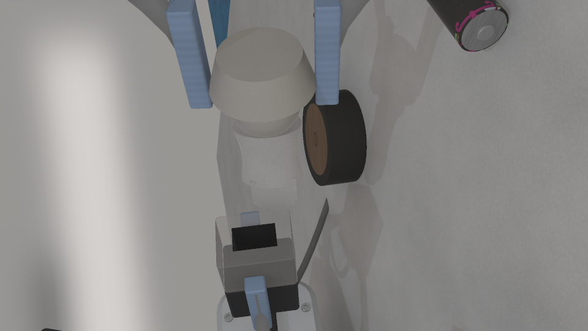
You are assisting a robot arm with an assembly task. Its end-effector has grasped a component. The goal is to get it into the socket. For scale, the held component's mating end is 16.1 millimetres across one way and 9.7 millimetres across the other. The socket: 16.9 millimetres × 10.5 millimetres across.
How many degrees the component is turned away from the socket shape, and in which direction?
3° clockwise
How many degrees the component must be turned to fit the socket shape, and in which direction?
3° counterclockwise
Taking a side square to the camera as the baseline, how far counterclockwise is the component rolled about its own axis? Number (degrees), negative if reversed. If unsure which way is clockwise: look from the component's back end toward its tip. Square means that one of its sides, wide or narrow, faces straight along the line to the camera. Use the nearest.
-2
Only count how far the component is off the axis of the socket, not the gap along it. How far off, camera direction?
9.0 mm too far from the camera.
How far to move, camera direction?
9.0 mm toward the camera.
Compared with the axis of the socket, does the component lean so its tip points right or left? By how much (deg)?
0°
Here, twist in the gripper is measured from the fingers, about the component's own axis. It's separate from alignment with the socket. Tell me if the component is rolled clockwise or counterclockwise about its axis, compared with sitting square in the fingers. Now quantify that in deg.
4° counterclockwise
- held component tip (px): [276, 205]
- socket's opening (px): [254, 237]
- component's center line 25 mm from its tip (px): [271, 164]
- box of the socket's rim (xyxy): [231, 222, 277, 251]
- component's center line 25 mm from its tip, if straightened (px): [271, 164]
